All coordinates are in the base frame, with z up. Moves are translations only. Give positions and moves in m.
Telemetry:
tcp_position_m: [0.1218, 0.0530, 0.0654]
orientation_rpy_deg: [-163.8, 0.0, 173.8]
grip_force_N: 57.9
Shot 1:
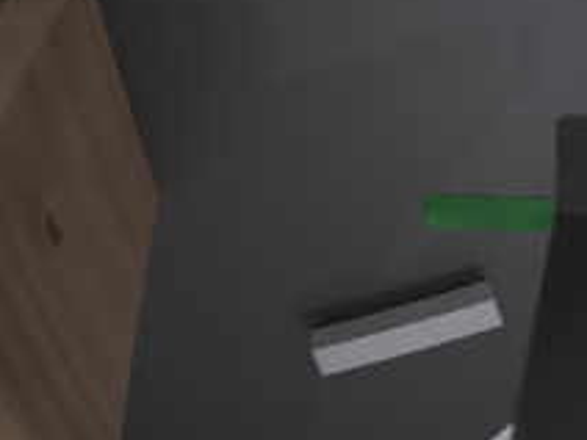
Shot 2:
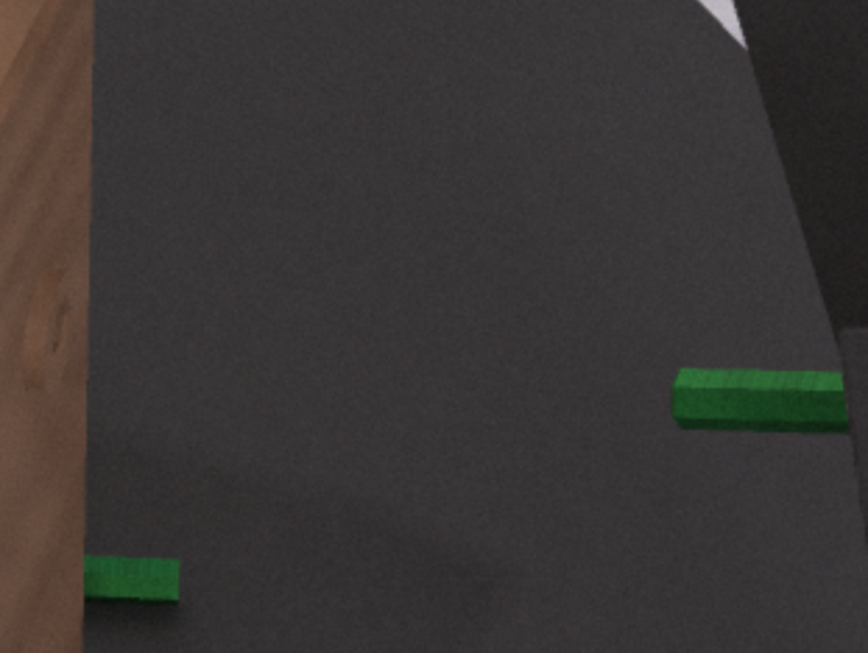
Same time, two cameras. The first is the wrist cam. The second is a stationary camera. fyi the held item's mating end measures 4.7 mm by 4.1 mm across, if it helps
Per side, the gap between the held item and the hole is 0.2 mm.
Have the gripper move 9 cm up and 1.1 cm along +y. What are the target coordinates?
[0.1218, 0.0640, 0.1554]
